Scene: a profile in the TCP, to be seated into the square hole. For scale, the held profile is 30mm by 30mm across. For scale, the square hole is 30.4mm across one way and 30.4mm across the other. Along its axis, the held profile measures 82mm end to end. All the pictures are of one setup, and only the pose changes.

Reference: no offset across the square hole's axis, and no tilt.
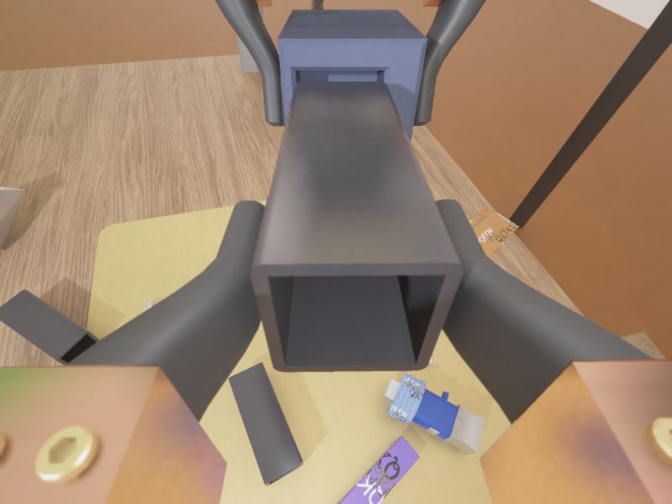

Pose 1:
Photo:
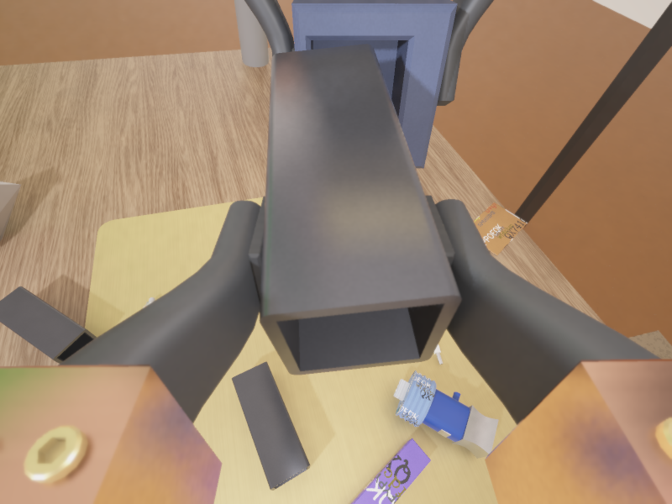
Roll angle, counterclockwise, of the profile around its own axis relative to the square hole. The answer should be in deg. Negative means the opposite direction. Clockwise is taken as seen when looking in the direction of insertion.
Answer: 4
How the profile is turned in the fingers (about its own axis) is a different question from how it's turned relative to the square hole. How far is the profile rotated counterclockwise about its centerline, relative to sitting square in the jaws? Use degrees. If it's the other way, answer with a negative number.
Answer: 4
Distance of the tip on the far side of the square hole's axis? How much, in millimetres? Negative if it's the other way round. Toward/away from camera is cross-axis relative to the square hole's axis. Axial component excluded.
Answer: -2
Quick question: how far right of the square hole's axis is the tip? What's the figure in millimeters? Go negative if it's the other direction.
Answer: -10
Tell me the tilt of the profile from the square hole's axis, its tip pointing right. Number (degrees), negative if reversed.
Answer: -3
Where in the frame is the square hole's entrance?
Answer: [357, 93]
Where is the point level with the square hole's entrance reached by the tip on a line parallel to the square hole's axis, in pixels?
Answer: [326, 92]

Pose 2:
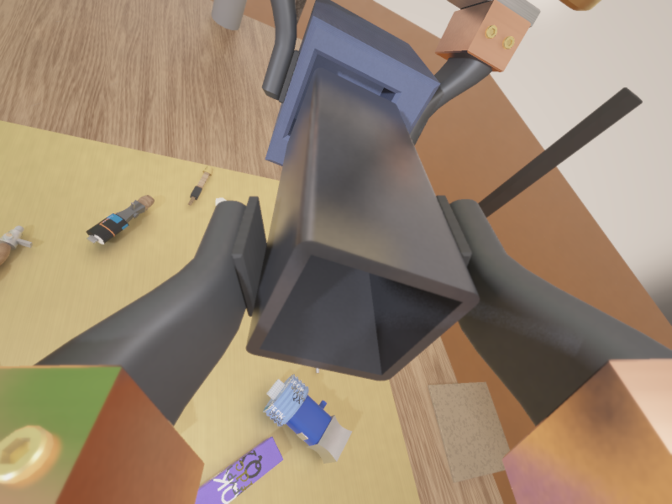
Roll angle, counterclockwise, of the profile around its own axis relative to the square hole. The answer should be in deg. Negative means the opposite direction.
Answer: 0
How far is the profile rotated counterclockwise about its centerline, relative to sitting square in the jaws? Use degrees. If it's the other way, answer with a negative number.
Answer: -24
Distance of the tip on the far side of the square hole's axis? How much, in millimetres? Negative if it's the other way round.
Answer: 0
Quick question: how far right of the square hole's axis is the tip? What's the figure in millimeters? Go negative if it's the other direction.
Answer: 0
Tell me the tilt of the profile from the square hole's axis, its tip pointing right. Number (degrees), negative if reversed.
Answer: 0
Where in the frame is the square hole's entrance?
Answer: [339, 116]
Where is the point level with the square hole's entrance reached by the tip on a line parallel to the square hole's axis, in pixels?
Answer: [339, 116]

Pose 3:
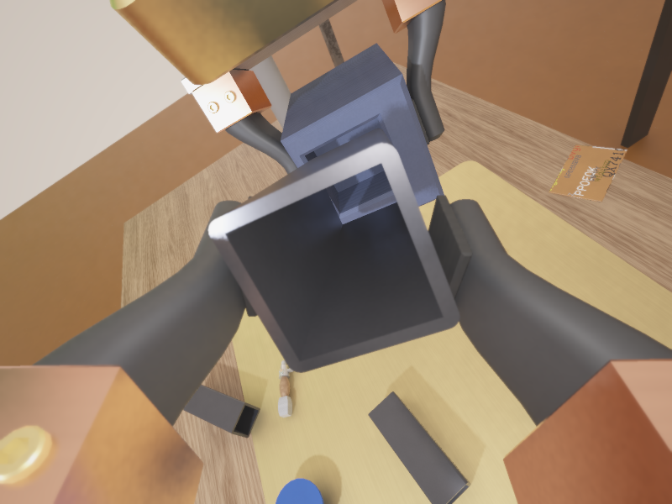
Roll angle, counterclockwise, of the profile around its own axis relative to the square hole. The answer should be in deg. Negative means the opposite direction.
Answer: -2
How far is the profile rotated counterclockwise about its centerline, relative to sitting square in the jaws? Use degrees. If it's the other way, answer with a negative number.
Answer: 25
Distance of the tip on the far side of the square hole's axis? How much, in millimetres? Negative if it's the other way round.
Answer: 0
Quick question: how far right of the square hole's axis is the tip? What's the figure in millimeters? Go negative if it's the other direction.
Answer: 0
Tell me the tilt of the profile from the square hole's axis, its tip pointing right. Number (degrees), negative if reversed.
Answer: 4
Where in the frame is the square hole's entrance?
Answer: [357, 172]
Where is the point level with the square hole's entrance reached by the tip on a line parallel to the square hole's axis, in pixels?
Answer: [357, 171]

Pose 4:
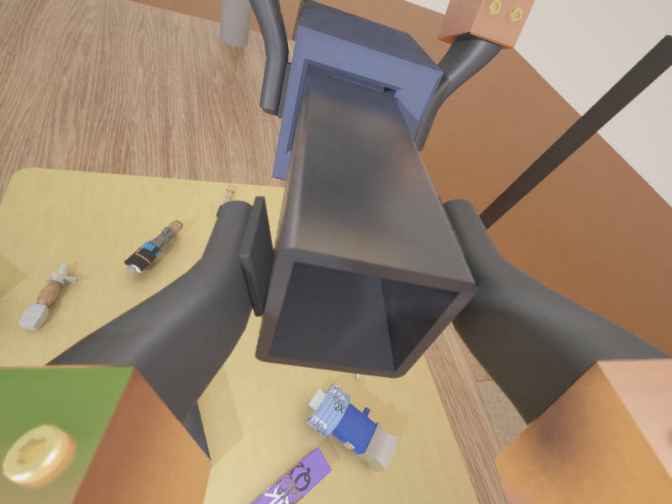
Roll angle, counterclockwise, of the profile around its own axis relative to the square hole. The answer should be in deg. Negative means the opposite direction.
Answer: 0
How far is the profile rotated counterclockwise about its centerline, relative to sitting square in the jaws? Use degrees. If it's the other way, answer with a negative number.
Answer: -16
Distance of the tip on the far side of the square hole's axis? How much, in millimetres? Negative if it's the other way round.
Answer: 0
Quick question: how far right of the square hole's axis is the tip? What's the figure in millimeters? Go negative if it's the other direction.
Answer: 0
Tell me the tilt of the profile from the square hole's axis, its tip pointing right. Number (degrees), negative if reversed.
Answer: 0
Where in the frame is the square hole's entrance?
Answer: [340, 123]
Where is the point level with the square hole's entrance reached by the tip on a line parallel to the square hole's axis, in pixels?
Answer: [340, 123]

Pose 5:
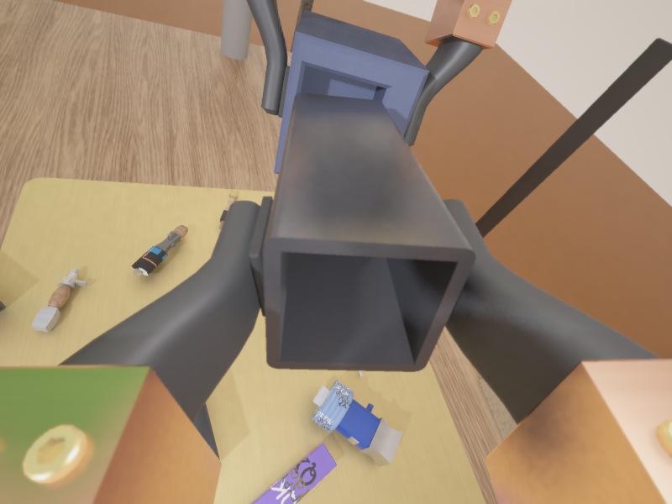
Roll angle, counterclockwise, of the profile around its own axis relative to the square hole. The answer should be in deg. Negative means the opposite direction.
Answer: 8
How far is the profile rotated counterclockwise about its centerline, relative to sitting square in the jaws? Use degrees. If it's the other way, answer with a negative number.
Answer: -6
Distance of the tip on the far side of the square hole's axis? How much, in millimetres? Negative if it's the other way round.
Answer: 2
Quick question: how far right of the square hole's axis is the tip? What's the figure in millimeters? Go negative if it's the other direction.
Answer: -1
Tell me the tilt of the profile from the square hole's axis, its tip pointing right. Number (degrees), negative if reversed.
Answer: -1
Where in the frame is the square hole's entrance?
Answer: [336, 120]
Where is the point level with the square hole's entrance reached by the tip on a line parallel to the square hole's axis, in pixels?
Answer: [334, 125]
